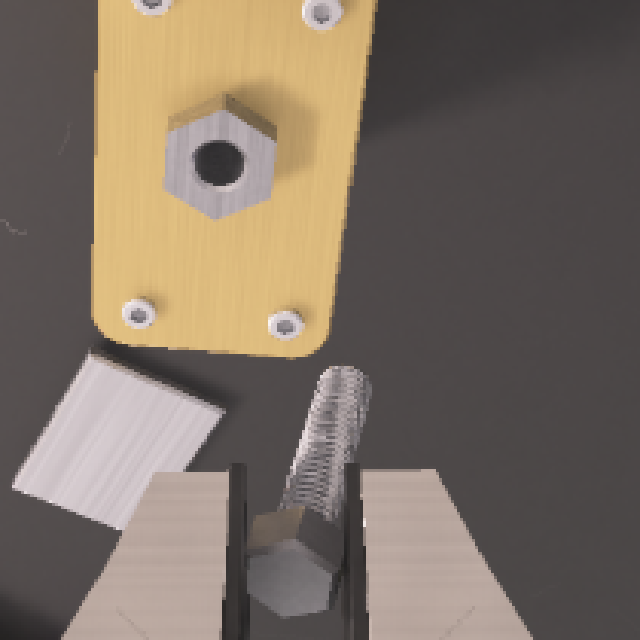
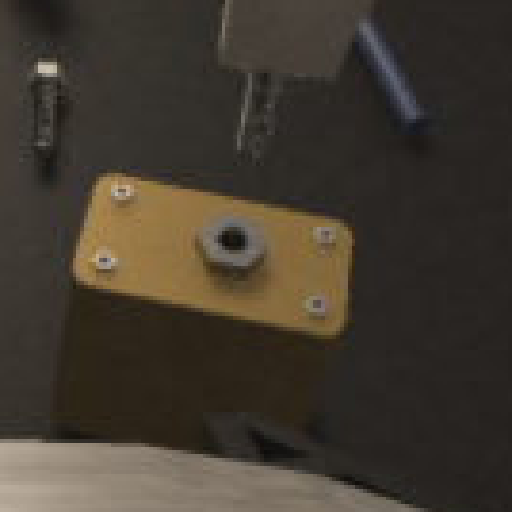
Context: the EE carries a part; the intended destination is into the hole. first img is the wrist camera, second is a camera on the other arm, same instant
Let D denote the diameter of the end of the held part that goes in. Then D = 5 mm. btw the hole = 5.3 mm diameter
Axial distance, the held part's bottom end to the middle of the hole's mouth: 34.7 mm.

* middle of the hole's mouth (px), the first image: (219, 166)
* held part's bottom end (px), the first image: (345, 385)
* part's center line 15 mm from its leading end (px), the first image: (315, 490)
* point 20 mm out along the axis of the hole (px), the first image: (213, 271)
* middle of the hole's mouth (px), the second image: (232, 239)
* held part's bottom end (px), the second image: (251, 149)
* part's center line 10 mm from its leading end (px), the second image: (262, 94)
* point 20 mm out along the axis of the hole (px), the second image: (252, 160)
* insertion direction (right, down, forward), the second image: [-0.02, 0.74, 0.68]
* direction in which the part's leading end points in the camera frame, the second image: [-0.06, 0.85, 0.52]
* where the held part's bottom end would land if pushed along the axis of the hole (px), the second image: (215, 291)
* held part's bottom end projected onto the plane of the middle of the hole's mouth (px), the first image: (336, 188)

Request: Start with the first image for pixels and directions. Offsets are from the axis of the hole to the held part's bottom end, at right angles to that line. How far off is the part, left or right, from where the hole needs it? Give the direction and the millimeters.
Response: 12.5 mm right

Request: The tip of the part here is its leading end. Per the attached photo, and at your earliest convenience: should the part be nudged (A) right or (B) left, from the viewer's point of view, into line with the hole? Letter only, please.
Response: B

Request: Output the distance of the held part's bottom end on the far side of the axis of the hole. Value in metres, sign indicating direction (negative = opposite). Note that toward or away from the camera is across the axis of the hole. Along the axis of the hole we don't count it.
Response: 0.0025

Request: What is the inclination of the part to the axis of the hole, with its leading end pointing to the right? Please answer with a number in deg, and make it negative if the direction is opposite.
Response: 12

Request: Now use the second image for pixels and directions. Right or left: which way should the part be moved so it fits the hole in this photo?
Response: right

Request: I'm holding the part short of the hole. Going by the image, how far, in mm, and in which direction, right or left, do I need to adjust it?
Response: 0.7 mm, right
